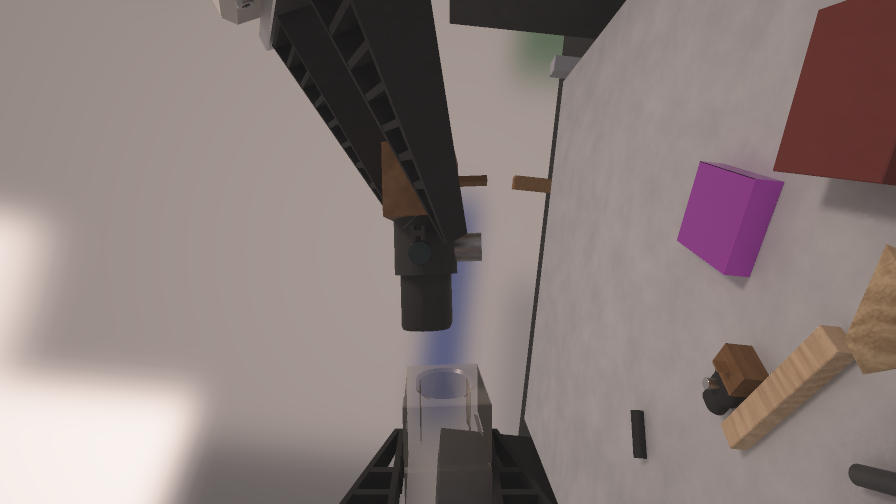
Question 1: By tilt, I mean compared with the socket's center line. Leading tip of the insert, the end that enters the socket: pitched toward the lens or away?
Toward the lens

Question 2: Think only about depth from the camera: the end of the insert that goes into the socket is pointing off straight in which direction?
Toward the camera

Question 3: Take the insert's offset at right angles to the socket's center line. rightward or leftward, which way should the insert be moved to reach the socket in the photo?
rightward

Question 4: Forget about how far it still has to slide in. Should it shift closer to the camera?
Yes

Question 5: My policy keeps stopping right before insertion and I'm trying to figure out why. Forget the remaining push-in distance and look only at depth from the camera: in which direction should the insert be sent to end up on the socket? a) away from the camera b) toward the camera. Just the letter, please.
b
